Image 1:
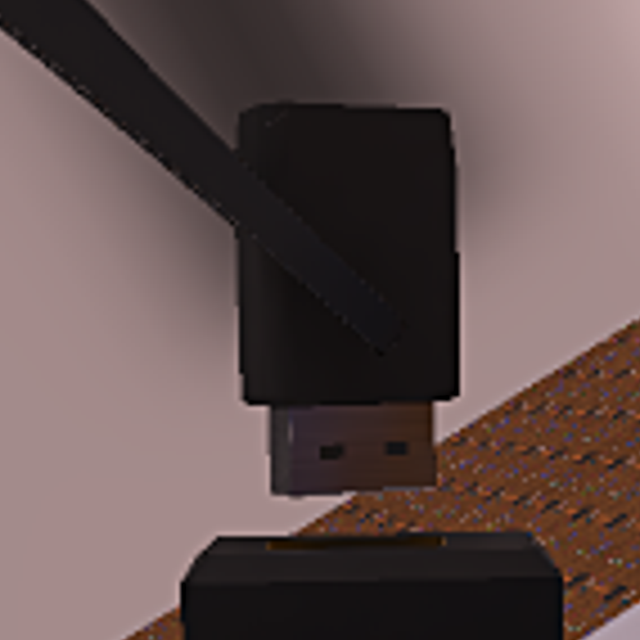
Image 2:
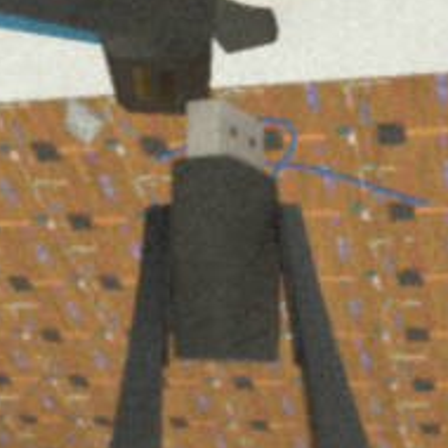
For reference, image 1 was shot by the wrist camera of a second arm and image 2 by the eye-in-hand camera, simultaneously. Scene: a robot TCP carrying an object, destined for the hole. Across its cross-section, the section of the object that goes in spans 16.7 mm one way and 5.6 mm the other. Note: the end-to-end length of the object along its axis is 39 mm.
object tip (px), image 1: (354, 492)
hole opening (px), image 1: (355, 543)
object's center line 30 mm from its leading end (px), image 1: (346, 199)
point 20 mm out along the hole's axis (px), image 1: (351, 338)
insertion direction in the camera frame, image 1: [0.02, 0.98, 0.20]
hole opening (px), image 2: (156, 86)
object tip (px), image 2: (226, 111)
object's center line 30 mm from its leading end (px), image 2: (227, 303)
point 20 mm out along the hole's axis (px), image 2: (147, 209)
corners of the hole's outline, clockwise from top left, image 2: (133, 68), (174, 70), (176, 102), (139, 100)
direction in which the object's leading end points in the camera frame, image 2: [0.00, -0.97, 0.23]
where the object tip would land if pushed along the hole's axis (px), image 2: (227, 89)
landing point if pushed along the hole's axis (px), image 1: (354, 526)
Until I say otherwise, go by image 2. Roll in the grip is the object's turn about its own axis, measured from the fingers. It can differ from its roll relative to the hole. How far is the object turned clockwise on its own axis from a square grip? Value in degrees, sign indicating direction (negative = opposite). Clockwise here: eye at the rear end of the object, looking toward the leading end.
-26
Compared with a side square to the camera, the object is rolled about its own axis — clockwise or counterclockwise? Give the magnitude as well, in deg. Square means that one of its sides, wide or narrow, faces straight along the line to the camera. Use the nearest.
counterclockwise, 24 deg
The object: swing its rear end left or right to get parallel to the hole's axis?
left
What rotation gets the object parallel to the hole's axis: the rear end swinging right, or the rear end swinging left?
left
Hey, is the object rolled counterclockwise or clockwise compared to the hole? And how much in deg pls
counterclockwise, 26 deg
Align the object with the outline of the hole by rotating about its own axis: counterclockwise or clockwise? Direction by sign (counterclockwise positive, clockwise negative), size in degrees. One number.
-26
